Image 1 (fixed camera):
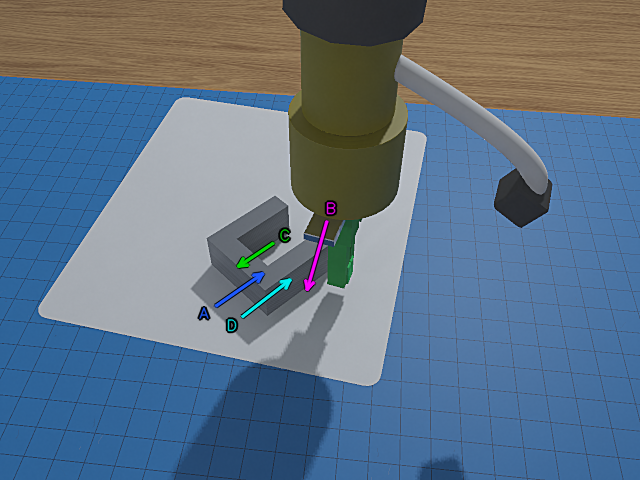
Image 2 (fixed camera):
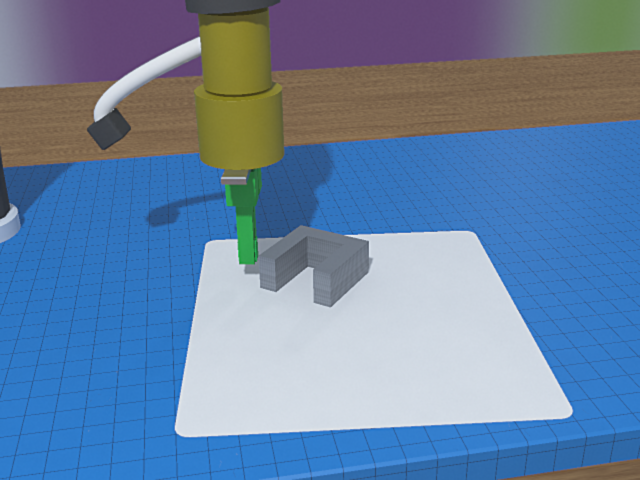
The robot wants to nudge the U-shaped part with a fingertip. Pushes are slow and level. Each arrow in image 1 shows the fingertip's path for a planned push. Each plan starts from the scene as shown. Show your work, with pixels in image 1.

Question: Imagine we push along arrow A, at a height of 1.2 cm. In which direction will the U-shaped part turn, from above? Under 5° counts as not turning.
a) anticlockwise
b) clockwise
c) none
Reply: Center of mass: (266, 256)
Path: (216, 305) to (262, 273)
Looking along the push, its line passes 0.9 cm right of the center of mass.
Pushing on the right turns it counterclockwise.
Answer: a

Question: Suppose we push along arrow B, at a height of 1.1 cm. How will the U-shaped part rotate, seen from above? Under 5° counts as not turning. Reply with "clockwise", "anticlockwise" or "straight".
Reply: Center of mass: (266, 256)
Path: (326, 221) to (307, 289)
Looking along the push, its line passes 4.0 cm left of the center of mass.
Pushing on the left turns it clockwise.
Answer: clockwise
